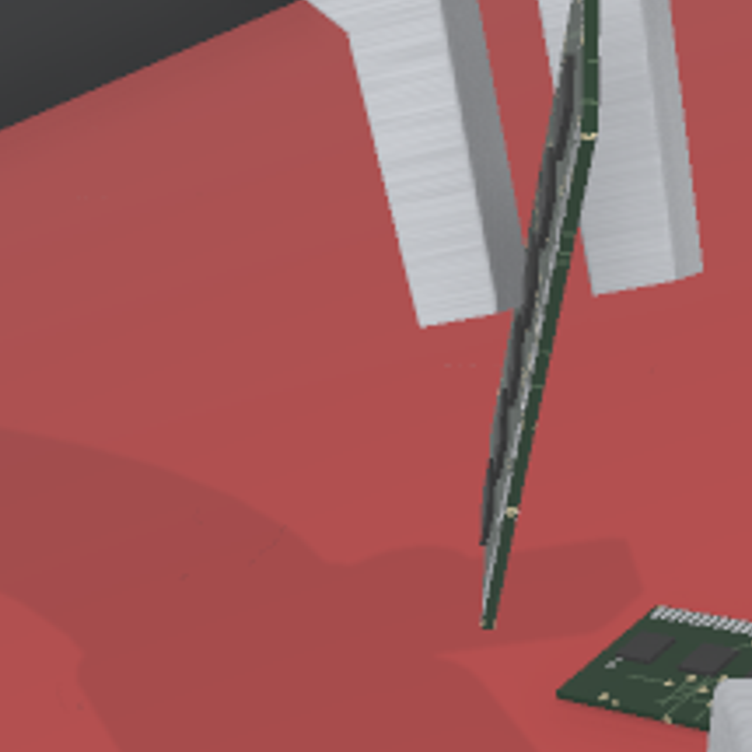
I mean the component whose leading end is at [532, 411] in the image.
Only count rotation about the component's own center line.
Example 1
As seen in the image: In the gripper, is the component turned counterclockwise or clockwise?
Clockwise
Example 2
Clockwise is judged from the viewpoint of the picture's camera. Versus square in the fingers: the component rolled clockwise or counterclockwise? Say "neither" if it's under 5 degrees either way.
Clockwise
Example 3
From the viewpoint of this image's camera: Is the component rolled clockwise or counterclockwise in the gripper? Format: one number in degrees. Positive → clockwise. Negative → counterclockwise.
24
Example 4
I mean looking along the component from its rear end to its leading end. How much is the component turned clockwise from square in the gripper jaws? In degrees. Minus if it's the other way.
-24
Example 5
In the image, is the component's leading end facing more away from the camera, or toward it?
Toward
